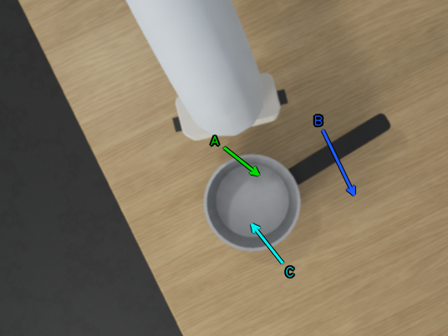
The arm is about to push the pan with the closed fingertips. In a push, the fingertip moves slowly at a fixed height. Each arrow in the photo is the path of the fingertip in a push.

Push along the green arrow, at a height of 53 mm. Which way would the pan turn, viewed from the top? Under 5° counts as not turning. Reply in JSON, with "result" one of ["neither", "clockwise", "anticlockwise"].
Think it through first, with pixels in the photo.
The push goes from [224, 148] to [257, 174].
In the photo, it goes mostly right.
The center of mass is at [259, 197].
The push's line passes above the center of mass.
Pushing right, above the center of mass, turns it clockwise.
Answer: {"result": "clockwise"}
